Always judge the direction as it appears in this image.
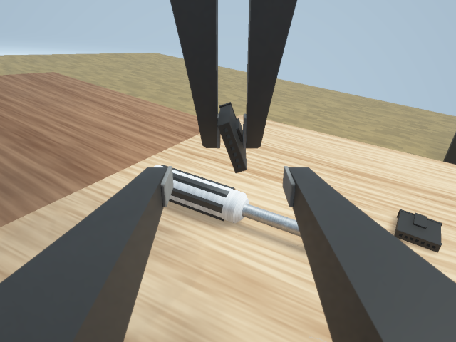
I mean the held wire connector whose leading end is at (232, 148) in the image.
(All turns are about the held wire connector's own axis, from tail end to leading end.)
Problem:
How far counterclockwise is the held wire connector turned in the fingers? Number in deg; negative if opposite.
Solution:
20

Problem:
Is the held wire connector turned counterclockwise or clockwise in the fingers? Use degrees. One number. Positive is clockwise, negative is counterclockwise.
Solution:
-20
